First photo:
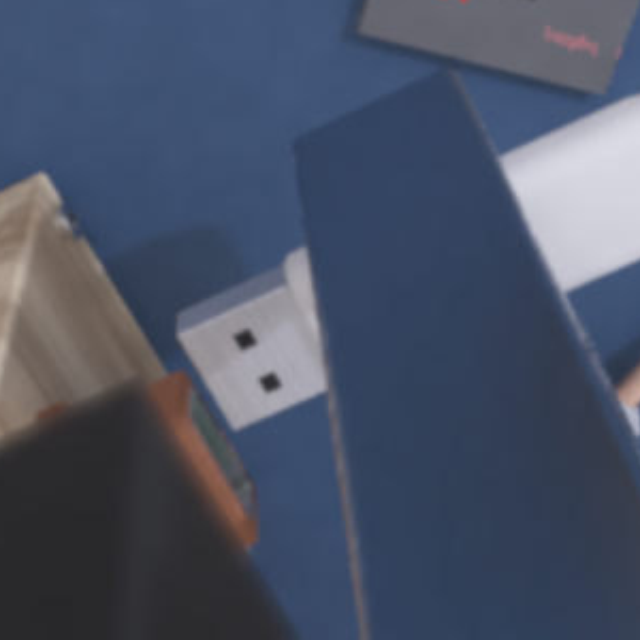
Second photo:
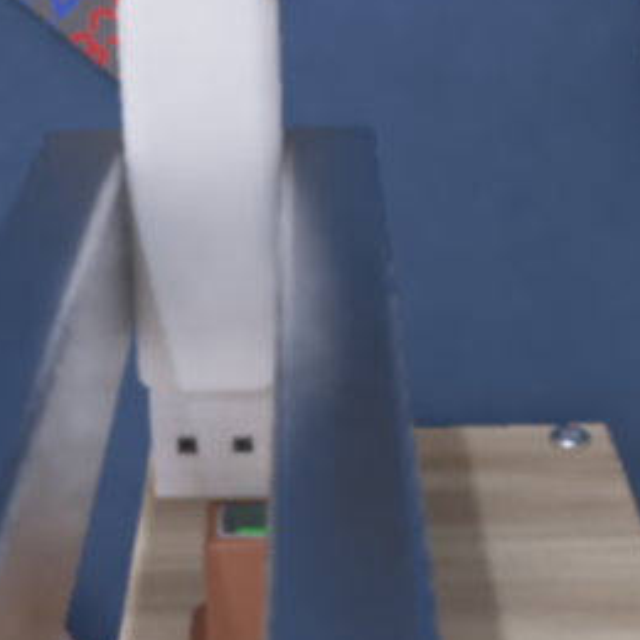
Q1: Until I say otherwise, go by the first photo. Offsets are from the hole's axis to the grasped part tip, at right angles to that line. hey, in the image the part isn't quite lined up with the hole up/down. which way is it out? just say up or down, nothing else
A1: up

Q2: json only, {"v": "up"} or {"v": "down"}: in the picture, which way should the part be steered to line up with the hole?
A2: {"v": "down"}
